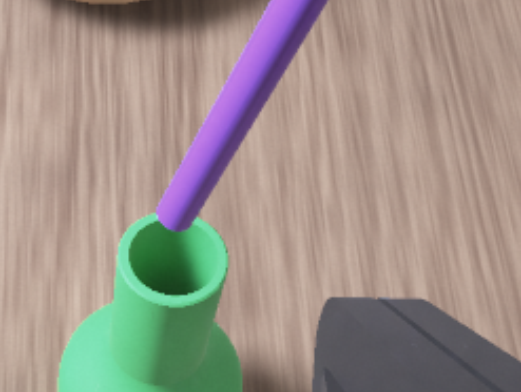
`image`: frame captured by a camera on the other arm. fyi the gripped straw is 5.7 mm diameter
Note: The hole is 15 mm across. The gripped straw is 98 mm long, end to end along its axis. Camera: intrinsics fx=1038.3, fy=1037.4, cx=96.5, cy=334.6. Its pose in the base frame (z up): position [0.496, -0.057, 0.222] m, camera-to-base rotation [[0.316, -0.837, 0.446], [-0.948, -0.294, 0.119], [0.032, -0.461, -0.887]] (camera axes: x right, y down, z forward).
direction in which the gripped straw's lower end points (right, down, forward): [-0.29, 0.51, 0.81]
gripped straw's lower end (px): [174, 215]
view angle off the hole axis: 32.3°
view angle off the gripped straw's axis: 43.9°

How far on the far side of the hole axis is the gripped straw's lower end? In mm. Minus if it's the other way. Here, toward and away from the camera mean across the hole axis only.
-6

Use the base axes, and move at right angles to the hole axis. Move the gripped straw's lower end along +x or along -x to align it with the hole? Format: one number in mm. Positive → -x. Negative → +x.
-6
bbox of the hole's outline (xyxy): [128, 218, 218, 295]

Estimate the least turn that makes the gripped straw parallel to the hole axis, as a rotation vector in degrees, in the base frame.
[-13, -9, 0]
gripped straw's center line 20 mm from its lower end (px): [228, 123]
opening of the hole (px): [173, 256]

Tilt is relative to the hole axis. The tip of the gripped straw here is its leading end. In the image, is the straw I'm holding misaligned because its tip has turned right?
No
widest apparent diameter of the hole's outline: 91 px
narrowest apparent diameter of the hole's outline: 76 px

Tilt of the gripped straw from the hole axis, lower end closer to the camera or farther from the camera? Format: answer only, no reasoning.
closer

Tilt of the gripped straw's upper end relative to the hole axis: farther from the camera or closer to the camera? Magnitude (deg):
7.6° farther
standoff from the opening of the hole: 20 mm
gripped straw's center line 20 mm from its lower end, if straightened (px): [189, 128]
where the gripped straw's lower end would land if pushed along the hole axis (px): [162, 284]

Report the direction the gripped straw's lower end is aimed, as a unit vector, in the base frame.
[-0.16, 0.22, -0.96]
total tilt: 15.8°
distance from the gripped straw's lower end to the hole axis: 6 mm
